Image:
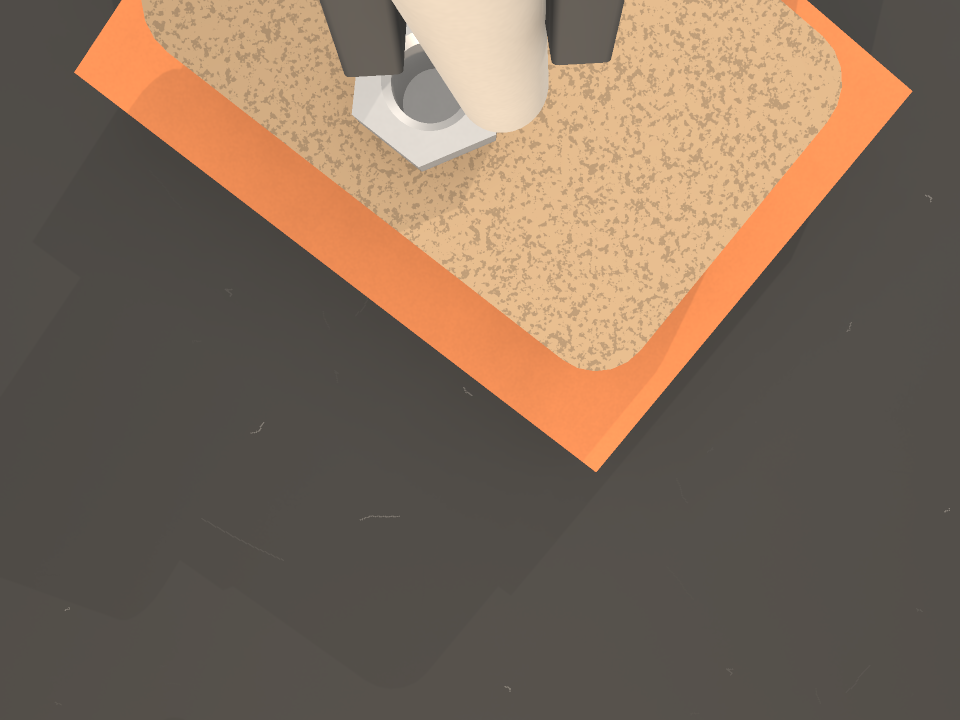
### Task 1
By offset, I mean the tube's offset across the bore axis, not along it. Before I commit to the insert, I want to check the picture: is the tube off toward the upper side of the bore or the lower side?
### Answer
It's off toward the lower side in the picture.
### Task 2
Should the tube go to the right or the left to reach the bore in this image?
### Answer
The left
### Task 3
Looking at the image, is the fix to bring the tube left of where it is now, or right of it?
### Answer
The fix is to bring it left.
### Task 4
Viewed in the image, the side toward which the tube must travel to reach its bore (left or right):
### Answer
Left
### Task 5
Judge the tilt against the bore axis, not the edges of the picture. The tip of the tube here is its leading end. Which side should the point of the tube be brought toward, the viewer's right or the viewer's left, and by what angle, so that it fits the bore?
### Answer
The viewer's left, 5°
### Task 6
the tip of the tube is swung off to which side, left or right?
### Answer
right
